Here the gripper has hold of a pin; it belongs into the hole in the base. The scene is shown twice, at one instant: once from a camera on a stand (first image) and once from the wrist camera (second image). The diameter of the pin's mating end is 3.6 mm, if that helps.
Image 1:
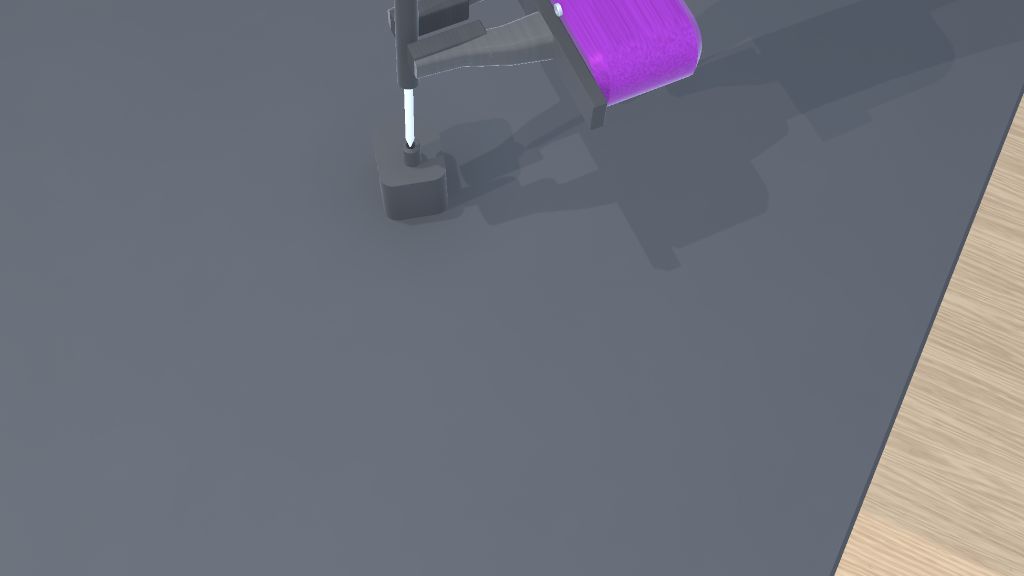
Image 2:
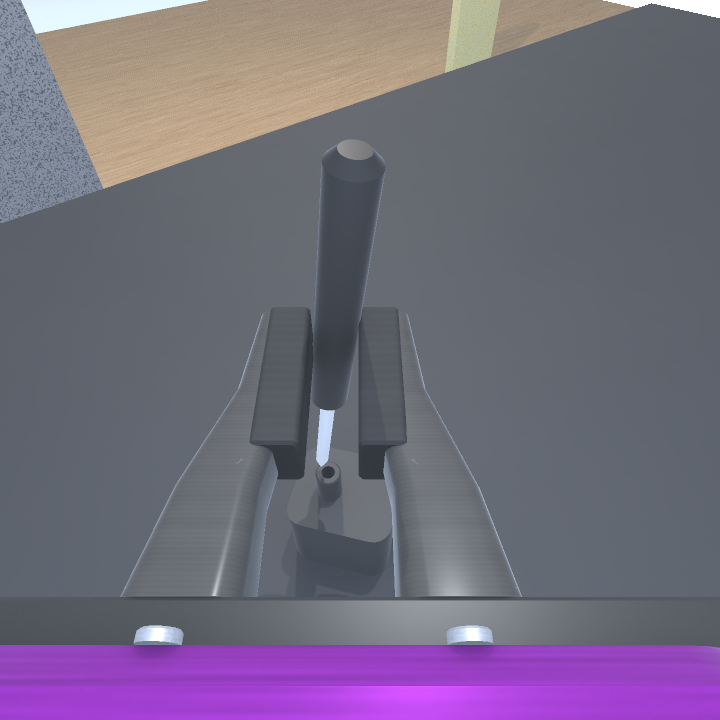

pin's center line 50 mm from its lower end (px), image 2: [331, 375]
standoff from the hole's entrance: 2.4 mm
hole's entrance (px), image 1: [410, 144]
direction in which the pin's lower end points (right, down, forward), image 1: [-0.05, 0.54, 0.84]
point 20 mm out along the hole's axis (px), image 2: [324, 437]
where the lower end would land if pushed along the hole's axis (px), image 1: [410, 149]
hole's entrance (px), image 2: [328, 472]
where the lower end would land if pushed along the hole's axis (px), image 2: [321, 469]
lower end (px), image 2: [321, 465]
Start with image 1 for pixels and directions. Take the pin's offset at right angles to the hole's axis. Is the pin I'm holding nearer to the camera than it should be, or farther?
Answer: It's nearer than it should be.
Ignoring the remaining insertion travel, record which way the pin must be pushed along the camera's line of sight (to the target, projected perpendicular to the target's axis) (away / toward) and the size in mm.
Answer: Away, 2.2 mm
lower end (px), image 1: [410, 146]
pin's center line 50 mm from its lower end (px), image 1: [407, 67]
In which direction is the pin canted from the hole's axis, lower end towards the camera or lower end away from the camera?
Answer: towards
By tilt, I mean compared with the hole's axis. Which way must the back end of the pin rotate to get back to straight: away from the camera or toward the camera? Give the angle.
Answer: Toward the camera, 8°
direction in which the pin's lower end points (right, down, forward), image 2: [-0.11, 0.58, 0.80]
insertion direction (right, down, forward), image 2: [0.01, 0.66, 0.75]
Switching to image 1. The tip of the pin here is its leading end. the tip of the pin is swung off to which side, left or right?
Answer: left
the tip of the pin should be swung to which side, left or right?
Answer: right
